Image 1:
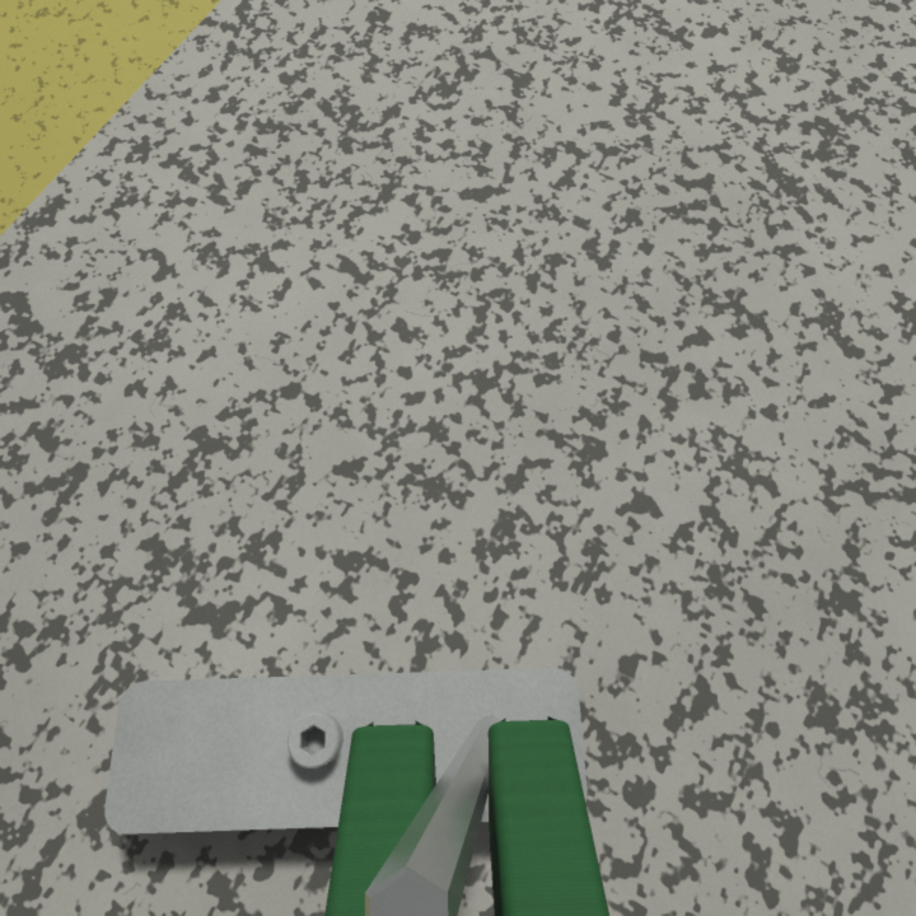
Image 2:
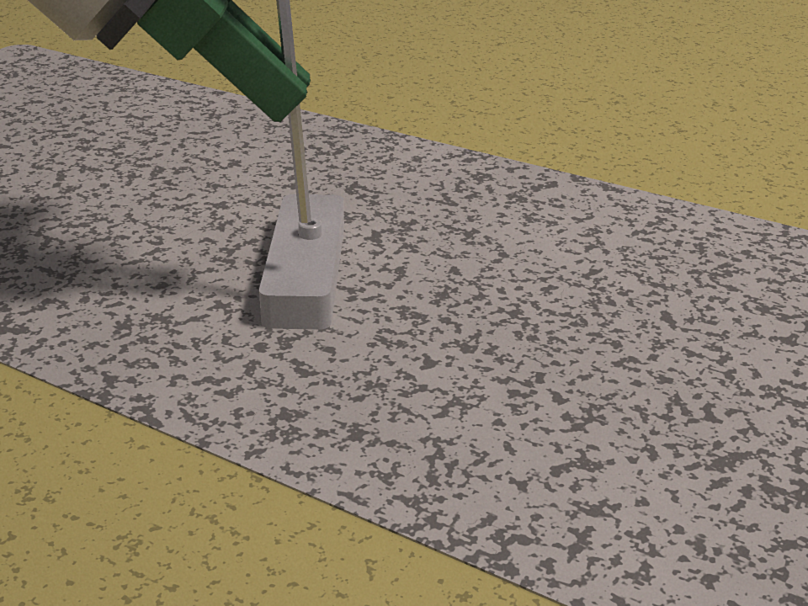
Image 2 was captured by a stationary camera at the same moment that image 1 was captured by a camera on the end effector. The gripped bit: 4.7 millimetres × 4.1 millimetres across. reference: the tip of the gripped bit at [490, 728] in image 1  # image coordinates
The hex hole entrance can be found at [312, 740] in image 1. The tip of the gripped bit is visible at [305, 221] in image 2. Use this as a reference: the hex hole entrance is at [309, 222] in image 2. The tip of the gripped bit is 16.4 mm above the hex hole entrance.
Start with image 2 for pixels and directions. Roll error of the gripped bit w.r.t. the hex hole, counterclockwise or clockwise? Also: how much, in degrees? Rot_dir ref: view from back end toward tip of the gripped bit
0°
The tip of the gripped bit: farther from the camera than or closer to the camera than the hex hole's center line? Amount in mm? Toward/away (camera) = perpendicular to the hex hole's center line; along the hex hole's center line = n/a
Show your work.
Tip at [305, 221], hex hole at [309, 222]
Gap along the axis ≈ 16.4 mm
Pushed straight in, it lands at [306, 259]
Its miss has a component of 37.0 px closer to the camera
Scale that way ≈ 1.13 px/mm
Offset = 37.0 / 1.13 = 32.7 mm
So: Closer, 32.7 mm
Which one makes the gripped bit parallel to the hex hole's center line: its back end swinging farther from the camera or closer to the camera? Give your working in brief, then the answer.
If it were straight, the gripped bit would be seen about 64° from end-on
It's seen about 70° from end-on
Its back end leans 70 - 64 = 6° farther from the camera, so its tip points closer to the camera
So: Closer
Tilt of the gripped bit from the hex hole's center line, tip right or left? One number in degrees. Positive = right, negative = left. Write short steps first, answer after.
Tip at [305, 221]
50 mm back along its center line: [292, 92]
If it were straight, that would be at [301, 95]
The difference has a component of 8.8 px left
At about 2.8 px/mm, that's 8.8 / 2.8 = 3.1 mm
Its back end leans asin(3.1 / 50) = 4° that way, so its tip points right
So: +4
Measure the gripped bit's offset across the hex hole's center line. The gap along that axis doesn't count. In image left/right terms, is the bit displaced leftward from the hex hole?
Yes
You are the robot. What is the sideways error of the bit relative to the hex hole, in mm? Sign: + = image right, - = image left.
-1.8 mm
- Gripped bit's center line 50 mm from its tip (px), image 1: [464, 786]
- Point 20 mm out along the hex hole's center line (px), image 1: [287, 746]
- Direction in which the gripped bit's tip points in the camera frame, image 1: [0.09, 0.27, 0.96]
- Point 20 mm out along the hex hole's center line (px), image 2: [308, 178]
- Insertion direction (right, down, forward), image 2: [-0.02, 0.86, 0.50]
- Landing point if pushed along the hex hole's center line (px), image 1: [486, 725]
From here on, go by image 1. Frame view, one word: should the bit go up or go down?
down
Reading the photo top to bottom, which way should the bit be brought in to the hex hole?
Toward the bottom
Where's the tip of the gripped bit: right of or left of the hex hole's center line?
Right
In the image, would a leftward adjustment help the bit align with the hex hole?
Yes
